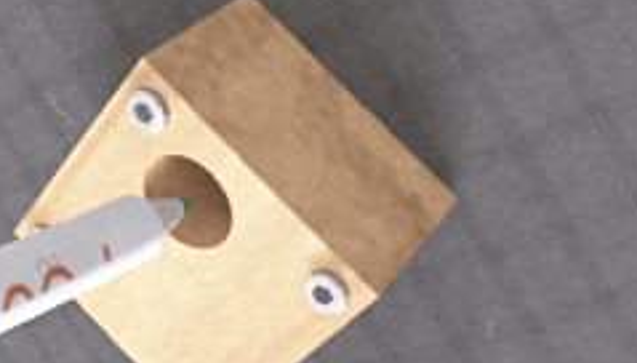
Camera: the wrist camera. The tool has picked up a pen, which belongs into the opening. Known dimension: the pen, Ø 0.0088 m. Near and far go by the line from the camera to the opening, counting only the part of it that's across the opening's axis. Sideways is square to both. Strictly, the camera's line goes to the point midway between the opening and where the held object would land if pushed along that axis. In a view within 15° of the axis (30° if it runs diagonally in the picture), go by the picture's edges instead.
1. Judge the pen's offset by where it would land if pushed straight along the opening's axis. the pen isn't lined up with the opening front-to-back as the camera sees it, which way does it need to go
back, away from the camera
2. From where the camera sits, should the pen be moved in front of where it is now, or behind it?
behind
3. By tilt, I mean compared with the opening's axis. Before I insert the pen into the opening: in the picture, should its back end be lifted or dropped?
Dropped
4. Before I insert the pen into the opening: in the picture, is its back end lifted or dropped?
Lifted
